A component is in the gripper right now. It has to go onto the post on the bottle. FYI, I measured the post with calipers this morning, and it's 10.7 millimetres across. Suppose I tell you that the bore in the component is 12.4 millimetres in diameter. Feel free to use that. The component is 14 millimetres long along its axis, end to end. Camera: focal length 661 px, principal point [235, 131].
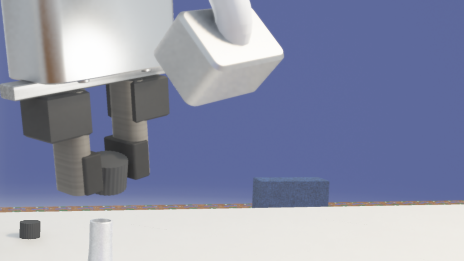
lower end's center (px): [106, 186]
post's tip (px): [101, 220]
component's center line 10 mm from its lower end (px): [107, 166]
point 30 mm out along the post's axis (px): [103, 156]
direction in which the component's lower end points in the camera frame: [-0.12, 0.91, 0.39]
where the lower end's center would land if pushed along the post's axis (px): [105, 221]

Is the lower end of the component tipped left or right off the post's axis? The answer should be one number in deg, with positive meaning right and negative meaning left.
-1

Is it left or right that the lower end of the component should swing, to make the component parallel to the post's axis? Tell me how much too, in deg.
right, 1 degree

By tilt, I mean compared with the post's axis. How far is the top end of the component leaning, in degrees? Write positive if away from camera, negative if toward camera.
-20°

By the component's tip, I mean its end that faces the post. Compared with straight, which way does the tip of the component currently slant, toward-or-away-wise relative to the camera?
Away from the camera

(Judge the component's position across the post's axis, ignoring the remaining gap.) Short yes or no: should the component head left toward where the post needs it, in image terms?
Yes

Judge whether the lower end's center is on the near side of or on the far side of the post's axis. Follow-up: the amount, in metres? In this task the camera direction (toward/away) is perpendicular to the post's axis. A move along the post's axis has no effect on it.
Unclear from this view: somewhere between 0.0070 m to the near side and 0.0030 m to the far side. I'd look again from closer, or from another side.
